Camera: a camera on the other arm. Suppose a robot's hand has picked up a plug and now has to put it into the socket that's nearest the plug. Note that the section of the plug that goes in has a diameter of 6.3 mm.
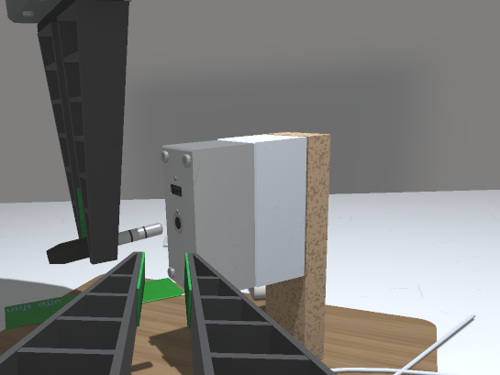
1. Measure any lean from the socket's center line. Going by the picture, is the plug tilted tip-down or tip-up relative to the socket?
tip-up
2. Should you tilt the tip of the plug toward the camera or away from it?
away
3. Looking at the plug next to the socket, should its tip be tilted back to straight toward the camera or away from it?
Its tip should be tilted back away from the camera.
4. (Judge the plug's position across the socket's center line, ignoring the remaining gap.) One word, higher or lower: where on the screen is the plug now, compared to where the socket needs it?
lower
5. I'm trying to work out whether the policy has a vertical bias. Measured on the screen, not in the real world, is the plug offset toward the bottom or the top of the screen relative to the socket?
Bottom
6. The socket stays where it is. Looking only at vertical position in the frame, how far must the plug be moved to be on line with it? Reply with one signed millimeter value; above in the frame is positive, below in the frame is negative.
+1 mm
